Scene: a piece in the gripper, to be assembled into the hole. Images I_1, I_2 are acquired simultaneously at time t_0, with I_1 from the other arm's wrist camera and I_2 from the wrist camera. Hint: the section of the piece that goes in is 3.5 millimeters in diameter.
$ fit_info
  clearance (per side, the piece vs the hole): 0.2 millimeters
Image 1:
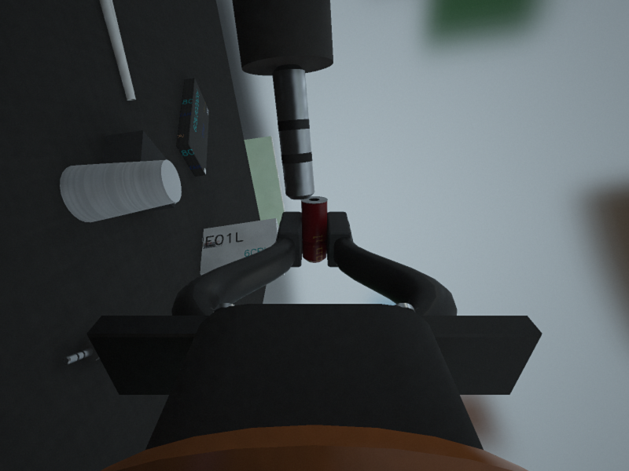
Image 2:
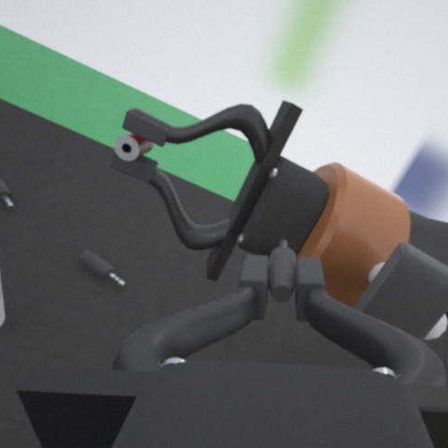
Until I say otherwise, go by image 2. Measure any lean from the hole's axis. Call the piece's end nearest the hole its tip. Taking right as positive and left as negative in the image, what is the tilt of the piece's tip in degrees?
5°
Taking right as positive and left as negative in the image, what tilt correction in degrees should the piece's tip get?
-5°
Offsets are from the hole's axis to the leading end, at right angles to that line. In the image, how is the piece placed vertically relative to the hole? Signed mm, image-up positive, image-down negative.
-34 mm
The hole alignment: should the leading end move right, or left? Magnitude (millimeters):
63 mm left
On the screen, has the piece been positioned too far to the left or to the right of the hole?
It has been positioned too far to the right.
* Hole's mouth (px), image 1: (314, 199)
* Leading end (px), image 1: (300, 197)
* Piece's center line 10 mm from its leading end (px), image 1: (292, 107)
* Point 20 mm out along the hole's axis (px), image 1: (313, 142)
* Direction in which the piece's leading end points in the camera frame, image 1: [0.08, 0.94, 0.32]
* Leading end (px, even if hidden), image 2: (283, 243)
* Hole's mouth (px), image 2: (126, 148)
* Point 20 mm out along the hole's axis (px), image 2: (107, 155)
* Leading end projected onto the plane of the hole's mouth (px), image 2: (280, 227)
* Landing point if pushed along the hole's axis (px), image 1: (303, 331)
